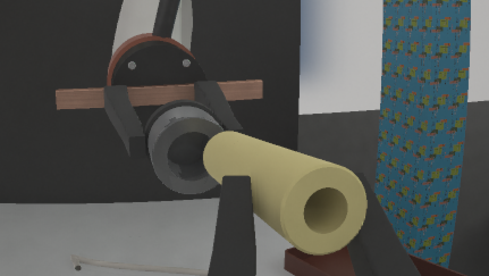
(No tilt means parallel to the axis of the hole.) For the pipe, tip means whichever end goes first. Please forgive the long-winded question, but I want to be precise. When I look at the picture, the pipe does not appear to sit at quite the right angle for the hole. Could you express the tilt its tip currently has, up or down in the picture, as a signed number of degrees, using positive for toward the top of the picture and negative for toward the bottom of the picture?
-10°

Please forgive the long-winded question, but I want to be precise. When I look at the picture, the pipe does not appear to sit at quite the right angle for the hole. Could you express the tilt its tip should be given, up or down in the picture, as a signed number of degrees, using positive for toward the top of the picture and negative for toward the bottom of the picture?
+10°

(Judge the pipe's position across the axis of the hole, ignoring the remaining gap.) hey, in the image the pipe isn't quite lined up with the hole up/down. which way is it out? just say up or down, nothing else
up

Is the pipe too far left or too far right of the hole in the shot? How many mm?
Right, 11.0 mm

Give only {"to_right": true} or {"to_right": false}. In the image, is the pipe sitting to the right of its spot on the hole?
{"to_right": true}

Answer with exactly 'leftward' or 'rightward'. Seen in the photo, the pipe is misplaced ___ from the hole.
rightward
